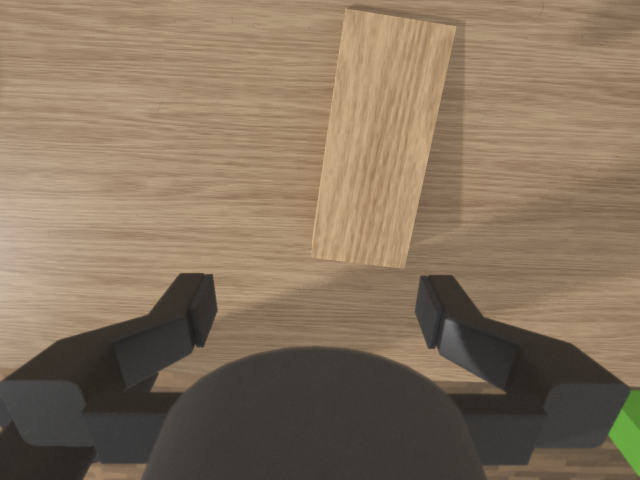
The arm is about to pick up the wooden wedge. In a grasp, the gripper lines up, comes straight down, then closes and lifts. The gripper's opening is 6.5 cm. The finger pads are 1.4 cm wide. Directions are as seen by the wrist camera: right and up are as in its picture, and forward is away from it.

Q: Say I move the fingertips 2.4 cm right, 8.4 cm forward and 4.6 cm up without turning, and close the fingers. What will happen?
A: It's held firmly, and lifts cleanly.

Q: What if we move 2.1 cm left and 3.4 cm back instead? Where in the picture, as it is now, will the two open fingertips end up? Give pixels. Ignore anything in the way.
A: [86, 312] and [365, 314]

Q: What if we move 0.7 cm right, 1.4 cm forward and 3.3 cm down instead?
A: [246, 378] and [427, 379]

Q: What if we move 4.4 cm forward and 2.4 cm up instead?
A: [243, 222] and [392, 223]

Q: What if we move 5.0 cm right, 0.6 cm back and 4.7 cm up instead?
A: [371, 141] and [582, 143]

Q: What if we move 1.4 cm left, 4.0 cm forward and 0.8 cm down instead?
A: [208, 298] and [360, 299]

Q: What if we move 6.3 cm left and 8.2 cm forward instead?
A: [139, 271] and [260, 272]

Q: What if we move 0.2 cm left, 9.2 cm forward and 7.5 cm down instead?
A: [256, 402] and [372, 403]
